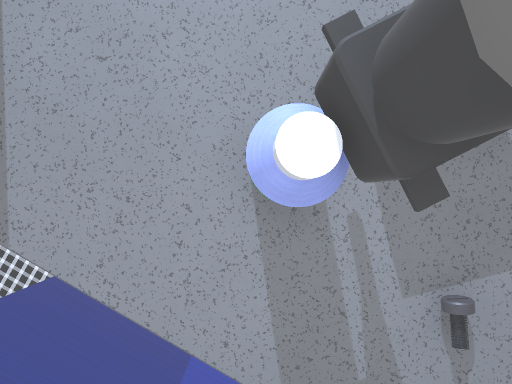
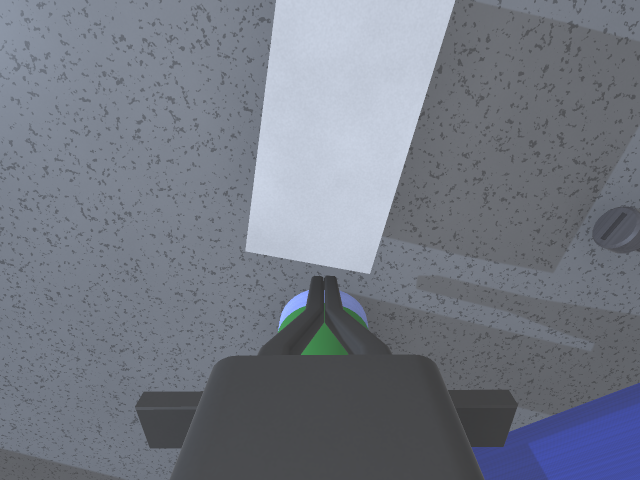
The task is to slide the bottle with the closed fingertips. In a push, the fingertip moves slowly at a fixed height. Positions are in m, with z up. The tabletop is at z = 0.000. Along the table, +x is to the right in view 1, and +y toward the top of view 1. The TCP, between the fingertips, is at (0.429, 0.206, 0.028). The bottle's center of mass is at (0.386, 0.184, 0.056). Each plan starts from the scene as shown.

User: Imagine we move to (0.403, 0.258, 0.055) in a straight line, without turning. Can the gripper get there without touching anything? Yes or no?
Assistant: Yes

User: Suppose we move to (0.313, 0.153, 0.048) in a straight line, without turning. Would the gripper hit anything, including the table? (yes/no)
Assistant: yes

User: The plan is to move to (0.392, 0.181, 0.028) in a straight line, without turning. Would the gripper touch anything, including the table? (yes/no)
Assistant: yes

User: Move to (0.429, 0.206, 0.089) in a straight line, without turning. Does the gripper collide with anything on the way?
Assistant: No.

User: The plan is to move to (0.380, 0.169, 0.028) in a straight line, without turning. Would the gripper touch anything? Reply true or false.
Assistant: true
